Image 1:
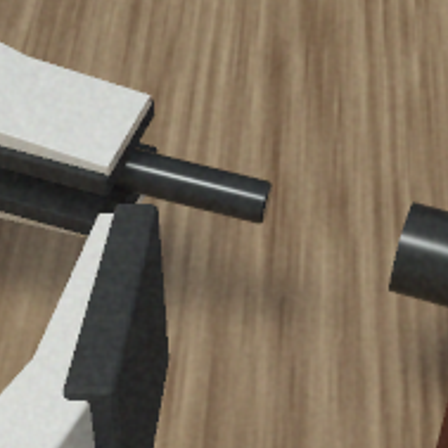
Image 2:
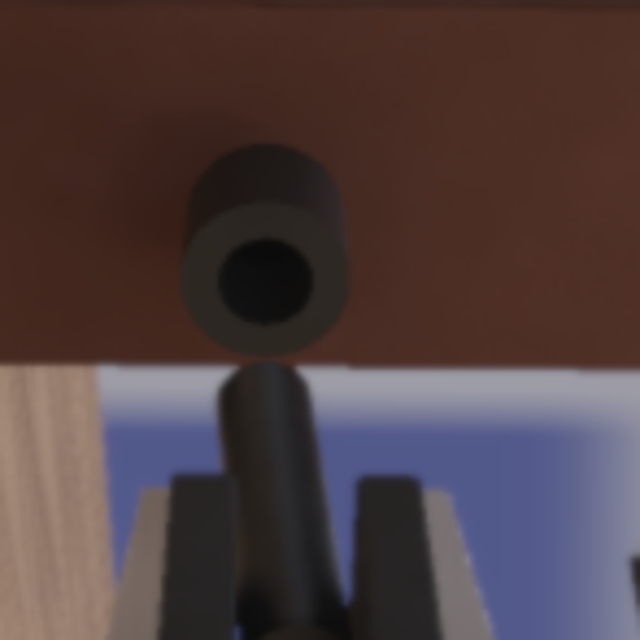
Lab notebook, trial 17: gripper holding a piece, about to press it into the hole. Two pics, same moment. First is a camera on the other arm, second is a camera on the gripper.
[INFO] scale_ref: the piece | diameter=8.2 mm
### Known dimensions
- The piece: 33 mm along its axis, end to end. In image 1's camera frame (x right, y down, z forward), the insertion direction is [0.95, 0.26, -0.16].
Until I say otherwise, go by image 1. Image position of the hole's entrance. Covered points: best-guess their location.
[401, 246]
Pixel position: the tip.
[267, 203]
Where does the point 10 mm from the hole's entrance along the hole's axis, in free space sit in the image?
[348, 232]
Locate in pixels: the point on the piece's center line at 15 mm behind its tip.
[189, 184]
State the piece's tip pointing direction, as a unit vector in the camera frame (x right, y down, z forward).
[0.97, 0.24, -0.05]
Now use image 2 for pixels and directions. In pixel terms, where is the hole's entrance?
[265, 282]
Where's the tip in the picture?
[263, 398]
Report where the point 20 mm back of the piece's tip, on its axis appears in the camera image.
[282, 547]
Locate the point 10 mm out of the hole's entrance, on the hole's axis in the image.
[265, 329]
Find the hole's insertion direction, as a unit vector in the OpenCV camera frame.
[0.01, -0.54, 0.84]
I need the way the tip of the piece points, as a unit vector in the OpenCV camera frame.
[-0.06, -0.62, 0.78]
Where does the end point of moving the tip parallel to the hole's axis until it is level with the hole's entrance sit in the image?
[263, 266]
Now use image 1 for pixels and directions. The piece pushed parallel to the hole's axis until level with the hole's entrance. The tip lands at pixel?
[403, 240]
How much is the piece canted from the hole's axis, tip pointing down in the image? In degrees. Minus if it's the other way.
-1
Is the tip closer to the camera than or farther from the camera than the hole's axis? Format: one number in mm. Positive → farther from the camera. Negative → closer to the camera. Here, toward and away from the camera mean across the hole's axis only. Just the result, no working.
1.3
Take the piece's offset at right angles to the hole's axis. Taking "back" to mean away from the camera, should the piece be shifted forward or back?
forward
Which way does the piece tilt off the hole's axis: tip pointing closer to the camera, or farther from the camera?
farther
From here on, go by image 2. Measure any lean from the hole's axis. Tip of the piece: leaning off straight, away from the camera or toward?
Toward
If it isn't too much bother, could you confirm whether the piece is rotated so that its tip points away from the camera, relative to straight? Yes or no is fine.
No
